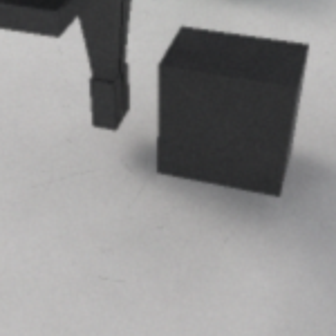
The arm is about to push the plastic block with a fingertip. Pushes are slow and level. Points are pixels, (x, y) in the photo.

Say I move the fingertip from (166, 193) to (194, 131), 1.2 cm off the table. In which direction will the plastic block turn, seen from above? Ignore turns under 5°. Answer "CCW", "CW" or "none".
CW
